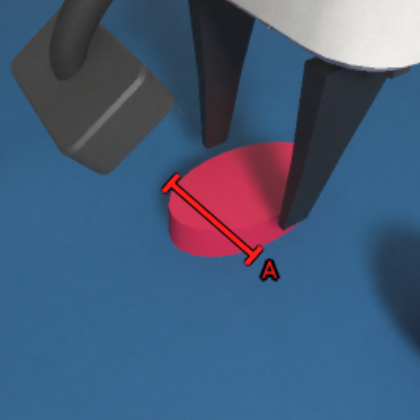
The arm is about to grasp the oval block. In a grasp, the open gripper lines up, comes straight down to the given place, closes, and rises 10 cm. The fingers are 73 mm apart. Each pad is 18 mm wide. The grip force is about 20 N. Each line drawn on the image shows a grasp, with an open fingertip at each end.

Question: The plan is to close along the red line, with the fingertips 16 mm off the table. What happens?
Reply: It's held firmly, and lifts cleanly.
